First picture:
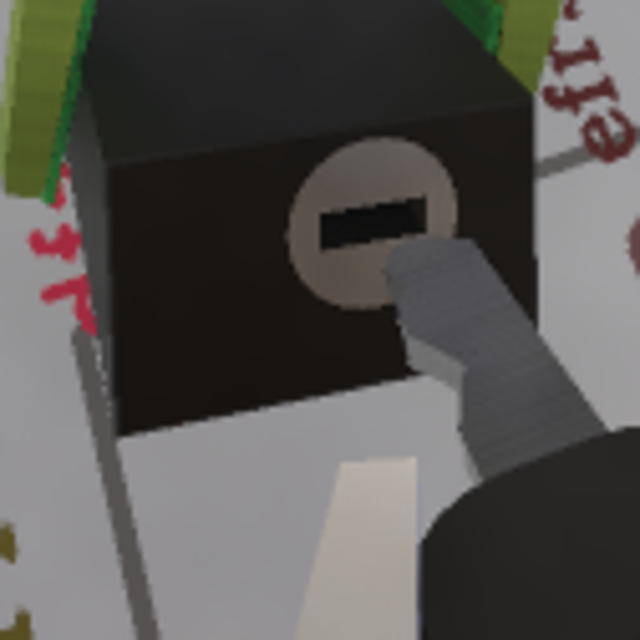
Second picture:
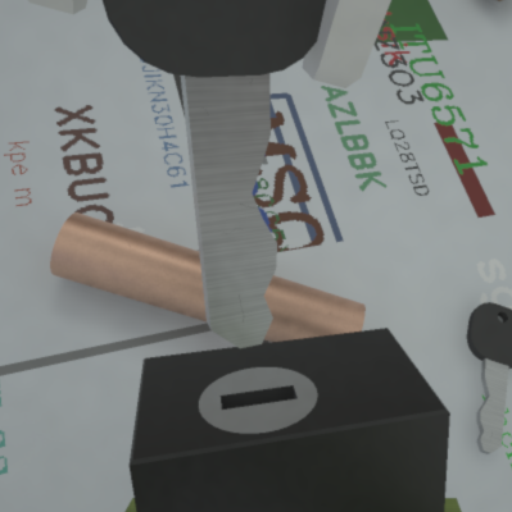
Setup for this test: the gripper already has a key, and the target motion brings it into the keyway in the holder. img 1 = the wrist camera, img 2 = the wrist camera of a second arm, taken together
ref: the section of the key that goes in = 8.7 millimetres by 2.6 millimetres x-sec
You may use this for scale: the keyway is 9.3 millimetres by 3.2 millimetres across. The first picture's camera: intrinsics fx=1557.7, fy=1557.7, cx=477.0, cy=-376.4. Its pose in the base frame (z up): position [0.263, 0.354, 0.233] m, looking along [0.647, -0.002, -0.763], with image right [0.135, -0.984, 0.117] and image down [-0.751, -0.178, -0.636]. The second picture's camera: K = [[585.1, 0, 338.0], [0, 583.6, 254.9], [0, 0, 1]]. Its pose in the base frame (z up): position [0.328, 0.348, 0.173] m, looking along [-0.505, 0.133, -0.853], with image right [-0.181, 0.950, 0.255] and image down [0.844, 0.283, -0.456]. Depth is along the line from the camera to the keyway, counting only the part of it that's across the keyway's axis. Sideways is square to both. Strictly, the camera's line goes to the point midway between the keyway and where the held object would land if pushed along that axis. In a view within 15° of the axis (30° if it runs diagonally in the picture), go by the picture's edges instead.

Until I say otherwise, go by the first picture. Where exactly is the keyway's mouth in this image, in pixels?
[373, 223]
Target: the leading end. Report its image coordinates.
[411, 255]
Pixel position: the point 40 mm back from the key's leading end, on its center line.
[618, 589]
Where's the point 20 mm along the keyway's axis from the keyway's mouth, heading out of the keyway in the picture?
[444, 345]
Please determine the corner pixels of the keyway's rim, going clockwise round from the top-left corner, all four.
[319, 213], [426, 195], [427, 232], [320, 251]
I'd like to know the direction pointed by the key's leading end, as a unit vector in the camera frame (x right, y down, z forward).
[-0.32, -0.08, 0.94]
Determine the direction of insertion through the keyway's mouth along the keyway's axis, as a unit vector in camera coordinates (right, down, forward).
[-0.32, -0.08, 0.95]
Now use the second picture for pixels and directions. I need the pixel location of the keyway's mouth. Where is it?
[258, 397]
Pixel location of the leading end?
[248, 341]
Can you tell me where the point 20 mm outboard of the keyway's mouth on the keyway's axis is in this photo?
[248, 245]
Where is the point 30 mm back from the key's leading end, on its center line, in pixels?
[226, 76]
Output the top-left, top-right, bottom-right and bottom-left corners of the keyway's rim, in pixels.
[220, 395], [293, 385], [297, 399], [221, 410]
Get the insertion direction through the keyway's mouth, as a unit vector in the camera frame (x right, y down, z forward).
[0.01, 0.94, 0.33]
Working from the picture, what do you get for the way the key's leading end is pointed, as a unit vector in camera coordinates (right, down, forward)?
[0.02, 0.94, 0.33]
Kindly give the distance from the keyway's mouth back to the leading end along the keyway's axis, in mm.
9 mm
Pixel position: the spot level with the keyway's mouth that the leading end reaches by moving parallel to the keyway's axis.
[252, 403]
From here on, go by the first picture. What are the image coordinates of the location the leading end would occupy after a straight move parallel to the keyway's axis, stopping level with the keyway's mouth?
[383, 209]
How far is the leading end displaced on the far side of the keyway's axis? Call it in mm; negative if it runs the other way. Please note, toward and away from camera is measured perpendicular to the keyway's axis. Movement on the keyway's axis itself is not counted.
-1
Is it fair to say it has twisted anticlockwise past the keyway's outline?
Yes
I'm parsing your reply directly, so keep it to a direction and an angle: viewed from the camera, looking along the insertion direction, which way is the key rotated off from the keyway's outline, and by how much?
counterclockwise 9°
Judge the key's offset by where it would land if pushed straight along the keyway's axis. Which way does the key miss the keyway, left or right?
right
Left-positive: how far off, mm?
-1 mm
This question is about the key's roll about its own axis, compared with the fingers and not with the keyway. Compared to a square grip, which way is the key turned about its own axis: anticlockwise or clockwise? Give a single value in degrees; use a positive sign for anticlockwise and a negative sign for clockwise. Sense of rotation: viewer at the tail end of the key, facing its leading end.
9
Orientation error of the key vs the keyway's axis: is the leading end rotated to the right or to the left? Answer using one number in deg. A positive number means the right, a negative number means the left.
0
